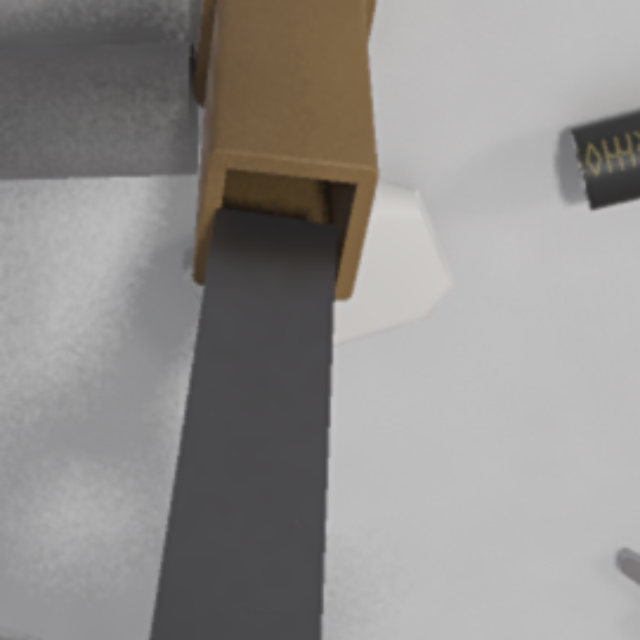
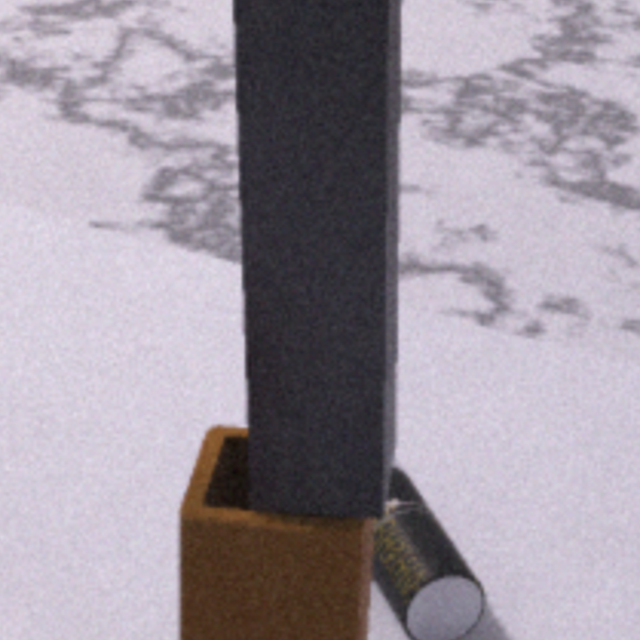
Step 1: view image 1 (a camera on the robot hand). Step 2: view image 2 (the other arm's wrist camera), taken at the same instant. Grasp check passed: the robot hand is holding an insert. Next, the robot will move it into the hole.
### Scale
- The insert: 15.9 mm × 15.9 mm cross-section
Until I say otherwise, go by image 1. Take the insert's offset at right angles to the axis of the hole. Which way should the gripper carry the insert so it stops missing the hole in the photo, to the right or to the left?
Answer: It should carry it to the right.
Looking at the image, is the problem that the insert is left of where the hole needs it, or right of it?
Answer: It's left of it.
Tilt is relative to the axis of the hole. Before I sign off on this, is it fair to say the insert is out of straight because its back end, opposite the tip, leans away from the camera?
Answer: No
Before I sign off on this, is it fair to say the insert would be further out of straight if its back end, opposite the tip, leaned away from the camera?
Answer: No
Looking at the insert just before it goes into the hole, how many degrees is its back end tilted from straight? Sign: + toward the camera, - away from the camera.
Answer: +3°
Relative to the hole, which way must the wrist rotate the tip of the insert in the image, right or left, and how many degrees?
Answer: Left, 3 degrees
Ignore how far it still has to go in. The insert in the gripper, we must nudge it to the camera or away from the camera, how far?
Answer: To the camera, 5.2 mm.
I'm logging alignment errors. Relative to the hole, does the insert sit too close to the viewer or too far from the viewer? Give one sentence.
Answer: It sits too far from the viewer.
